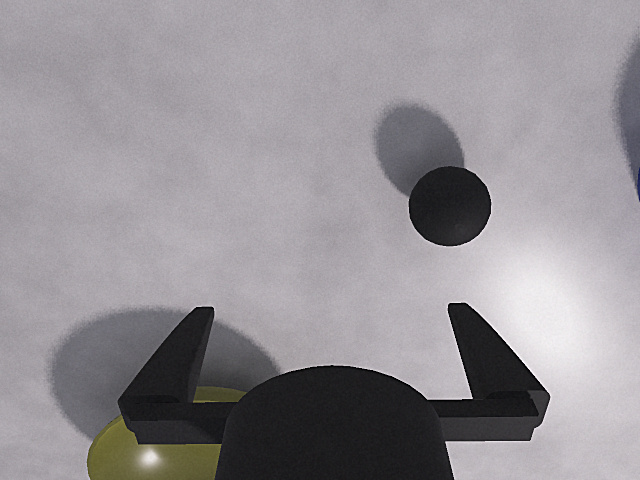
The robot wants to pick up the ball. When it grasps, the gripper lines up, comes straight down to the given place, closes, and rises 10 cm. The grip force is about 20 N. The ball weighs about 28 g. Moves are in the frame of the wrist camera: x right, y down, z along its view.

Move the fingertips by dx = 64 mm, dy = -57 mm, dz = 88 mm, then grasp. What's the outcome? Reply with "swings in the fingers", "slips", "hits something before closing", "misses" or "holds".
slips

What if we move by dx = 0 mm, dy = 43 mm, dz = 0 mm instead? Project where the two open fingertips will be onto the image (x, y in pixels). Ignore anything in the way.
[214, 428] and [447, 426]

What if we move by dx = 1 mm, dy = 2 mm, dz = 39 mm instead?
[234, 303] and [426, 300]
